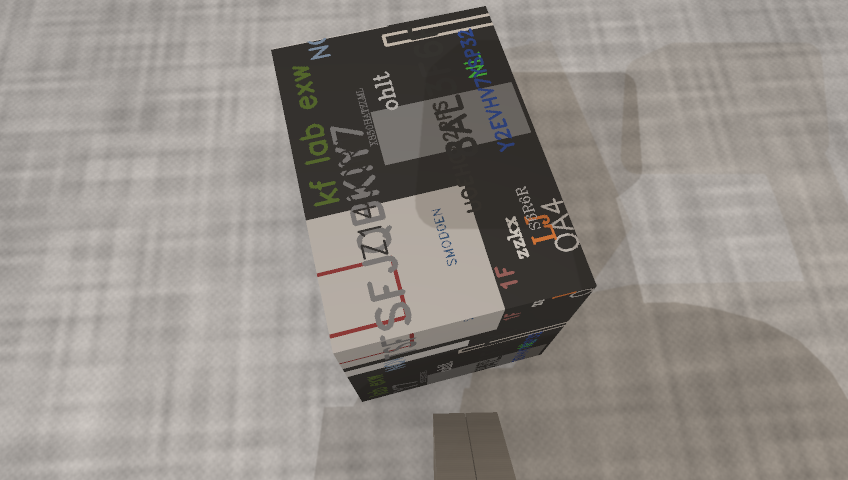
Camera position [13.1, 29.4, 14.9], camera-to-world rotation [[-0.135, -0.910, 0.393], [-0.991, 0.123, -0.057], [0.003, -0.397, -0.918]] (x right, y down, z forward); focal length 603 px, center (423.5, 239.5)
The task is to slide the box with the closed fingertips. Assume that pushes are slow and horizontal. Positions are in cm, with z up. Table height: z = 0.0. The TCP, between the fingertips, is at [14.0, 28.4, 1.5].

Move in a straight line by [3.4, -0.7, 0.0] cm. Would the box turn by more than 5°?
Yes

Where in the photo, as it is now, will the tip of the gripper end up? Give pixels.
[468, 291]

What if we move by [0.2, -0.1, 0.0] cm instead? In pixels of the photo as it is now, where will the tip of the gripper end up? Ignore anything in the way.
[466, 436]

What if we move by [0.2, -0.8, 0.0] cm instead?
[501, 430]
